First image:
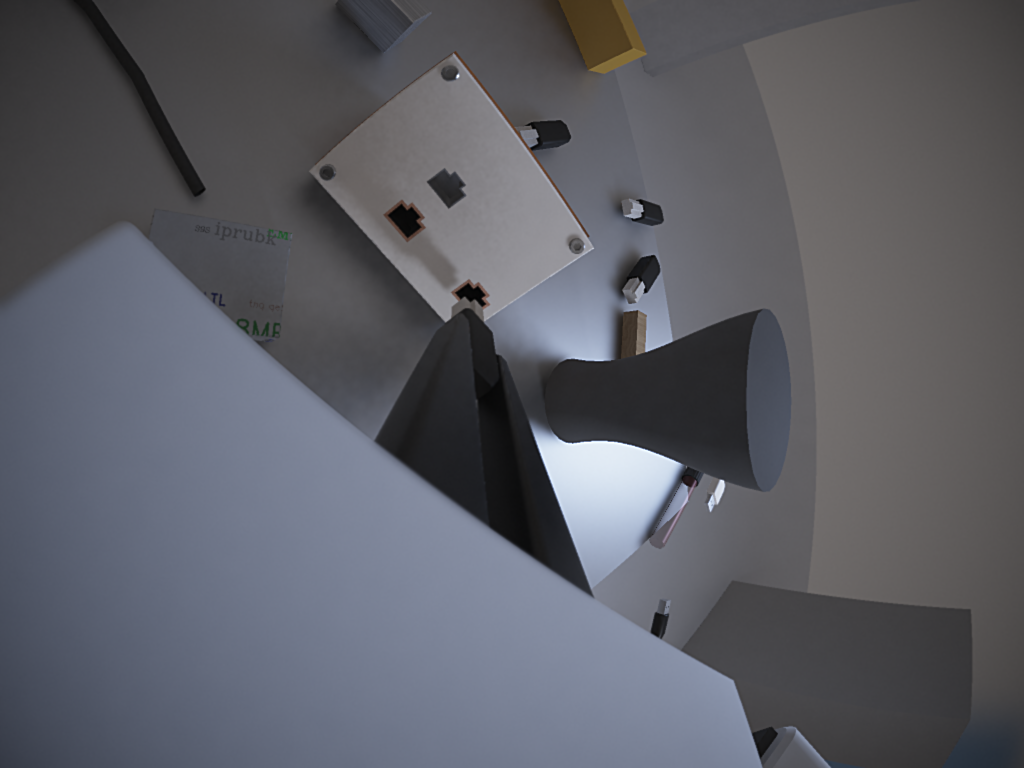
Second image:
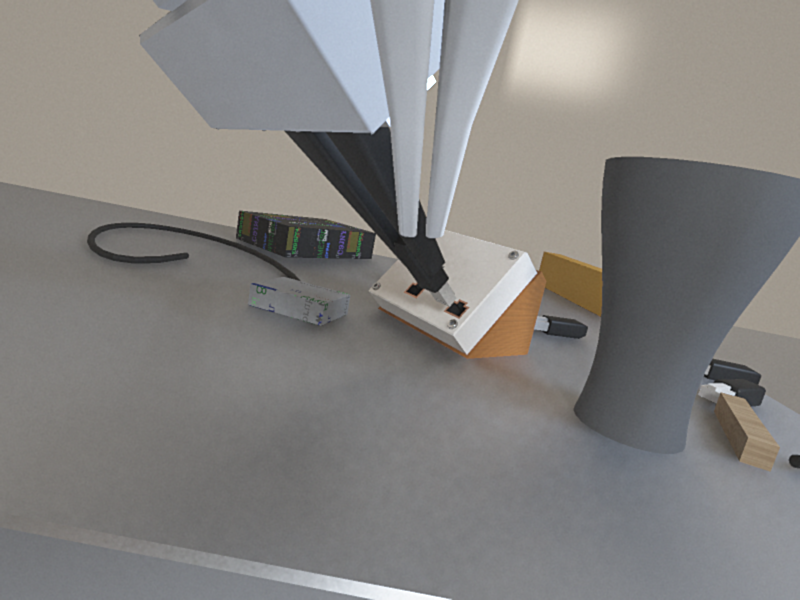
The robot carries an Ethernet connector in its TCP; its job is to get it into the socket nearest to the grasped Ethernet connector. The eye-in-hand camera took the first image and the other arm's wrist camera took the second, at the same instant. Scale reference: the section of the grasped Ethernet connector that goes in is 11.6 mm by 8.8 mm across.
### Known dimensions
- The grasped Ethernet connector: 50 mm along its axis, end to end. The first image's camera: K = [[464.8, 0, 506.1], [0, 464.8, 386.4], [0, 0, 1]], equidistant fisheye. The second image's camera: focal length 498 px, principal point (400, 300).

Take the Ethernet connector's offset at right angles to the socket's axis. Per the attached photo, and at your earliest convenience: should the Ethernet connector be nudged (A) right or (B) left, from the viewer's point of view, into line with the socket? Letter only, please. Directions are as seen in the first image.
A
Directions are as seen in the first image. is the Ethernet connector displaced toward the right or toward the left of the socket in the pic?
toward the left
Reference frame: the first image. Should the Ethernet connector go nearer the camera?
Yes
